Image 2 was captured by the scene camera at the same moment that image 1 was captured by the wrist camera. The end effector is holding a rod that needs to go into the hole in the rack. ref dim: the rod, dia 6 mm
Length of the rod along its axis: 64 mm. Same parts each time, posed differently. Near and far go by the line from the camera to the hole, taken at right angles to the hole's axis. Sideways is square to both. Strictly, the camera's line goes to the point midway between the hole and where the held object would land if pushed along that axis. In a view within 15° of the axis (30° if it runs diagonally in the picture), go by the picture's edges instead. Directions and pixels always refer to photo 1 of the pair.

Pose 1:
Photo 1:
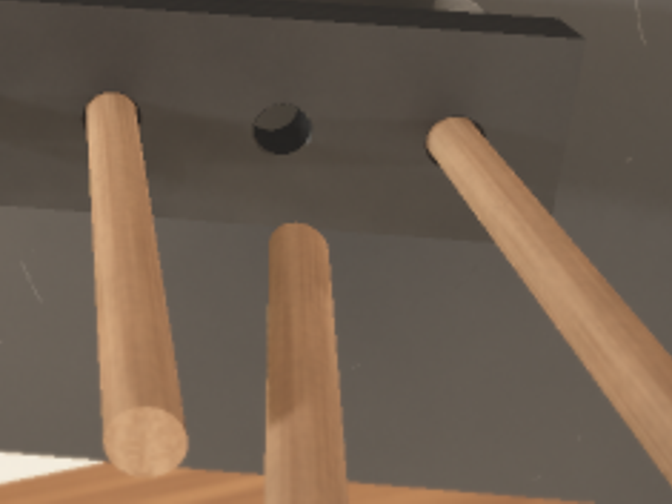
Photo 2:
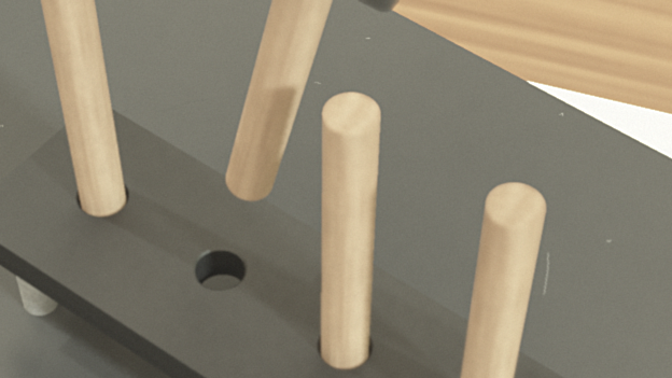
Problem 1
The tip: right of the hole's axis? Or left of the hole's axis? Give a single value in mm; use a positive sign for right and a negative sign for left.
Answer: -3

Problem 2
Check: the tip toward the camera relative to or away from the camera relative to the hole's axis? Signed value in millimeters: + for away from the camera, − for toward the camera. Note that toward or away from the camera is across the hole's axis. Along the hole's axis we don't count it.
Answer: +5

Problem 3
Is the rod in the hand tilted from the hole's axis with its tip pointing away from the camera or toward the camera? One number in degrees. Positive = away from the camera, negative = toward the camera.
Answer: +6

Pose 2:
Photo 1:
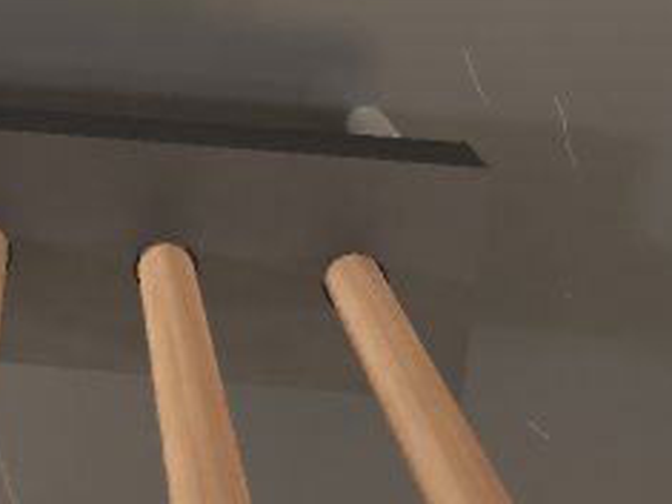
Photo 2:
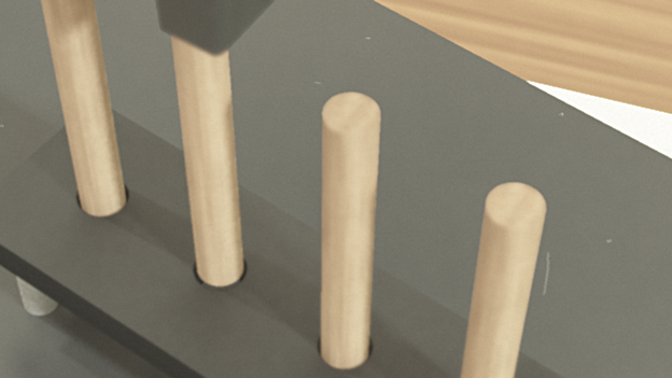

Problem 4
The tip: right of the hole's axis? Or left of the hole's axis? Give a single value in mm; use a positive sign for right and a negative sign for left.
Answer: 0

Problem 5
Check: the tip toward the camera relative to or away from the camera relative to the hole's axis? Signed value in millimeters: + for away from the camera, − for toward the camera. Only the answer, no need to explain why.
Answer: 0

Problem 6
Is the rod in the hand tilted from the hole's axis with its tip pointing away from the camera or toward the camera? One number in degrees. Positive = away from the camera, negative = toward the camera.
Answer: 0

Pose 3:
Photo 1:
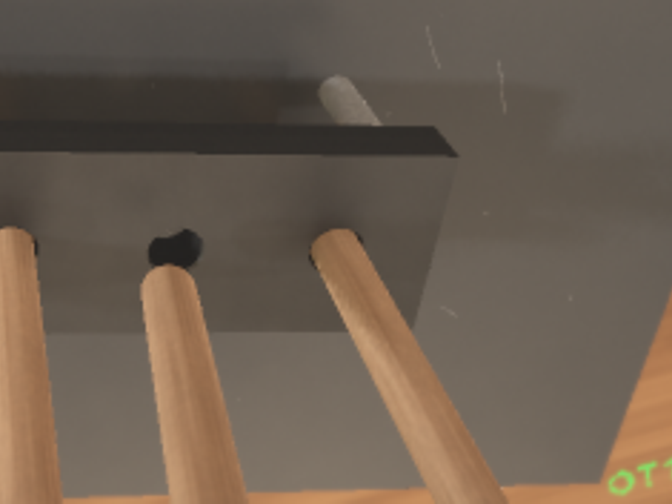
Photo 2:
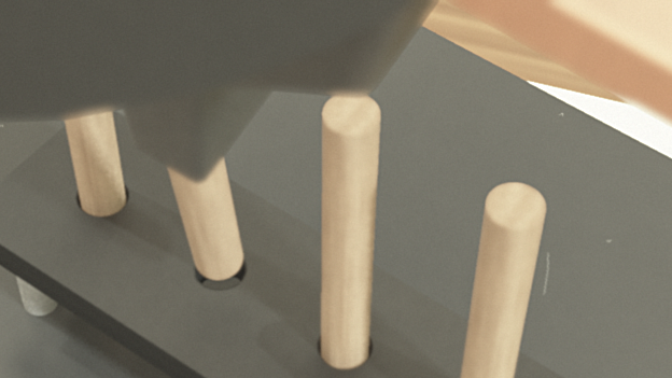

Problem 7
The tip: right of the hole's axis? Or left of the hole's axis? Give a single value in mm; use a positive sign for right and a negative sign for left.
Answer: -2

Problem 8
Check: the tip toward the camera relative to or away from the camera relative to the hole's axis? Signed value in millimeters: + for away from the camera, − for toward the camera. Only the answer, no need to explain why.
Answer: -5

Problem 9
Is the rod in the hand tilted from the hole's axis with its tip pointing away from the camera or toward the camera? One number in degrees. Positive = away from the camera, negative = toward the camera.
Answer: +16

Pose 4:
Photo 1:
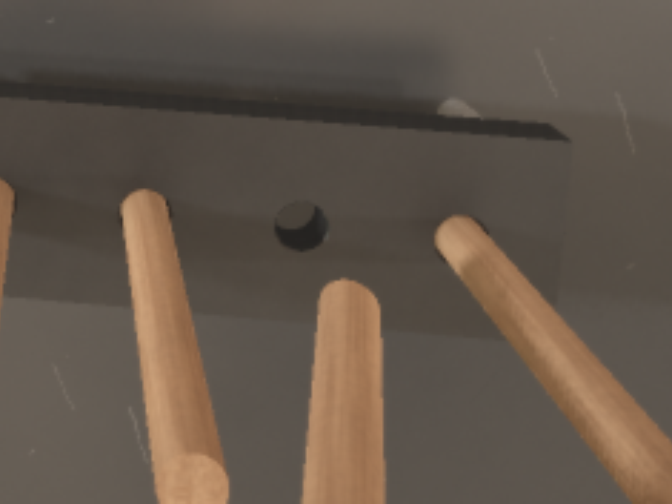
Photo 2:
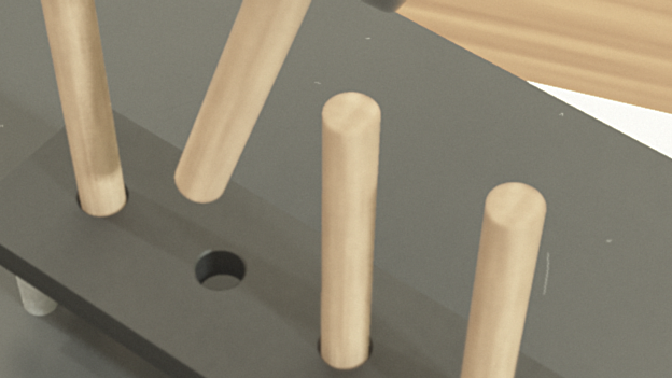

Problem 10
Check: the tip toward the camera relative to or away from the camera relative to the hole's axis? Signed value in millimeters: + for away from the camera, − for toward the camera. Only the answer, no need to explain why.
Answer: -4
